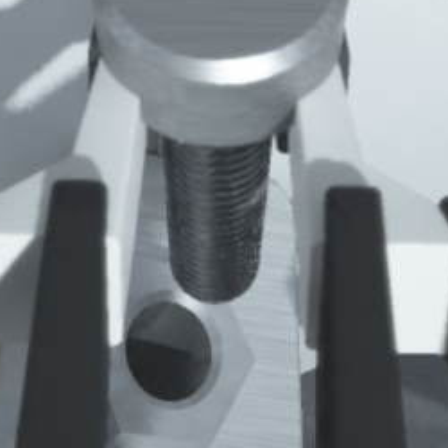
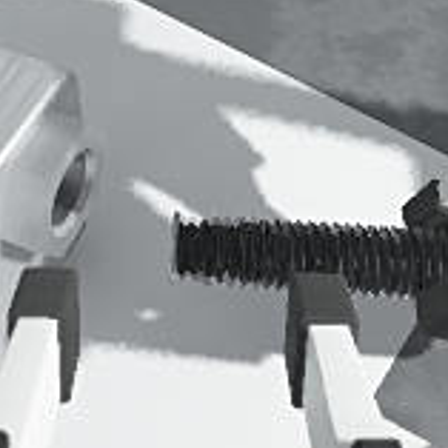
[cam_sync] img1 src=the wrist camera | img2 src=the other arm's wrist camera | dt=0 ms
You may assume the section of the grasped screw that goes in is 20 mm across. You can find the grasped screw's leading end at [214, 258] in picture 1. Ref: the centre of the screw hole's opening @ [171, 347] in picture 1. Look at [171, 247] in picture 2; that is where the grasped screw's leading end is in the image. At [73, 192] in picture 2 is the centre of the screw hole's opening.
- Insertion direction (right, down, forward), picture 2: [-0.92, -0.30, 0.26]
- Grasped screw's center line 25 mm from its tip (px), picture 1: [216, 205]
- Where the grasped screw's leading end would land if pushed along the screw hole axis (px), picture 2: [77, 211]
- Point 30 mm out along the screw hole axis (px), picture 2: [176, 230]
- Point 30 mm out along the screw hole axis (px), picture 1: [219, 303]
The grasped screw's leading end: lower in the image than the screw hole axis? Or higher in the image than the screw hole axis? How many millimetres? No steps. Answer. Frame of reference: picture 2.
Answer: 4.4 mm lower
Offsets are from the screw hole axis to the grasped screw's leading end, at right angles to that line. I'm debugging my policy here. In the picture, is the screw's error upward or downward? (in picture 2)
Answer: Downward
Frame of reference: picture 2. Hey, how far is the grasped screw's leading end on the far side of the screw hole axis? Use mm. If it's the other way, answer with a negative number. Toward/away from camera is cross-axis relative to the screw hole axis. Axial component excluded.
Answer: 8.3
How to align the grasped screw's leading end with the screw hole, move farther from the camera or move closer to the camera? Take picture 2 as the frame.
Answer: Closer
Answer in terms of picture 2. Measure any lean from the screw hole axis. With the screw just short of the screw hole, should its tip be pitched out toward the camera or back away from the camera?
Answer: Back away from the camera
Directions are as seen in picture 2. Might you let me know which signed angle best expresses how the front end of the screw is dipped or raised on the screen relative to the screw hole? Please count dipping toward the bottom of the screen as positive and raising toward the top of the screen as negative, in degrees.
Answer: +17°
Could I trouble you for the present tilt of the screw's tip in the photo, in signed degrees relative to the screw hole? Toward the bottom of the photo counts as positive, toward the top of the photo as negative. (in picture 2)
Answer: +17°
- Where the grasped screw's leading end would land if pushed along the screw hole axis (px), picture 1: [171, 303]
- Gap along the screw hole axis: 28.5 mm
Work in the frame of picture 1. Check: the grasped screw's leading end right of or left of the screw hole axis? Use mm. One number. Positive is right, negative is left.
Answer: -0.4
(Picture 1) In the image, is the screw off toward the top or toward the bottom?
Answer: Top
